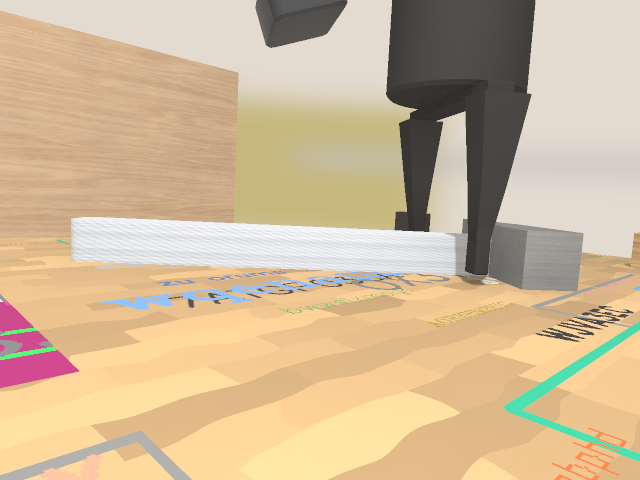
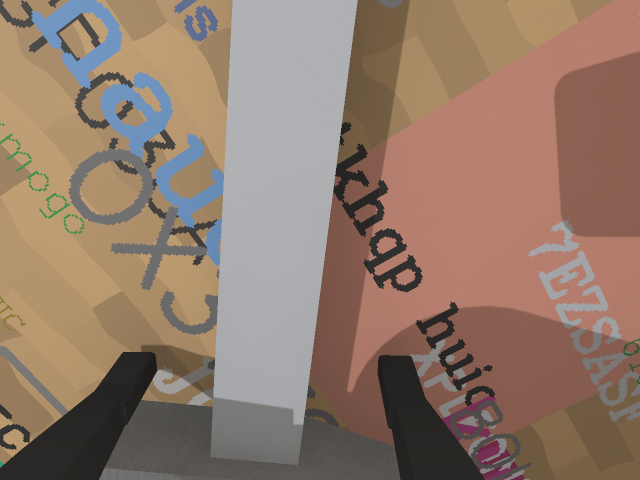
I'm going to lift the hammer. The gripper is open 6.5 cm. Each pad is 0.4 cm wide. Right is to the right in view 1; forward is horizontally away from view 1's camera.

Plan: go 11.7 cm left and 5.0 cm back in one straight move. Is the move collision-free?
No
